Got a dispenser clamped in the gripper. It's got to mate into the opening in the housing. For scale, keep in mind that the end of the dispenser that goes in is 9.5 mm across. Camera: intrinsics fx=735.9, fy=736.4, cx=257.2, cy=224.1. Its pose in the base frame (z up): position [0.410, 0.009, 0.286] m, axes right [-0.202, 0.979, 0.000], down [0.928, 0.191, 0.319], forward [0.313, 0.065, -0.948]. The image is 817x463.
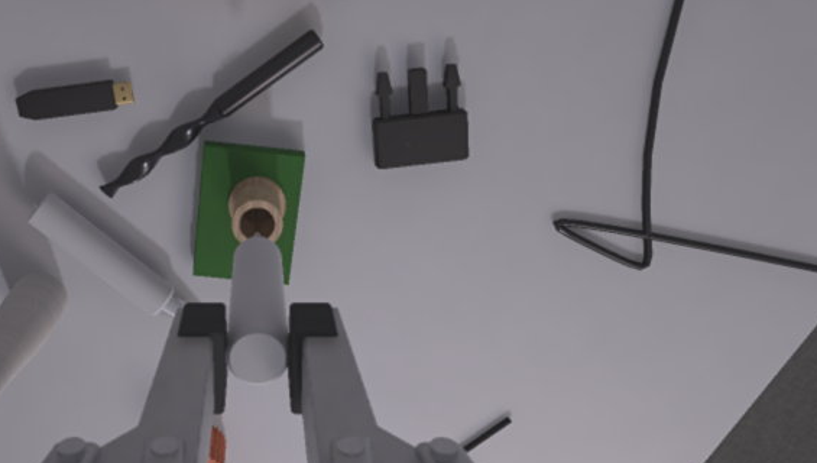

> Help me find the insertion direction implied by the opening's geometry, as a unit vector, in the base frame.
[0.00, 0.00, -1.00]
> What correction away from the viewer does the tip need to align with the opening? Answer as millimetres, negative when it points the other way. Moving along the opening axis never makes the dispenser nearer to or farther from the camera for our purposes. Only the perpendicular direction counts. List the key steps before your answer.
Tip at (257, 234), opening at (257, 224)
Gap along the axis ≈ 15.4 mm
Pushed straight in, it lands at (257, 220)
Its miss has a component of 4.2 px toward the viewer
Scale that way ≈ 2.63 px/mm
Offset = 4.2 / 2.63 = 1.6 mm
Final answer: 1.6
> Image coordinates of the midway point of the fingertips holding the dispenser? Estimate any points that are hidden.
(257, 341)
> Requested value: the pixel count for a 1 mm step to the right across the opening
2.8
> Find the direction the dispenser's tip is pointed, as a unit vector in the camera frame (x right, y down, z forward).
[0.00, -0.32, 0.95]
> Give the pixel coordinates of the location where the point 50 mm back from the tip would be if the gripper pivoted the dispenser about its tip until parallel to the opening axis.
(257, 294)
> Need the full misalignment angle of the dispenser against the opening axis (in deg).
0 degrees
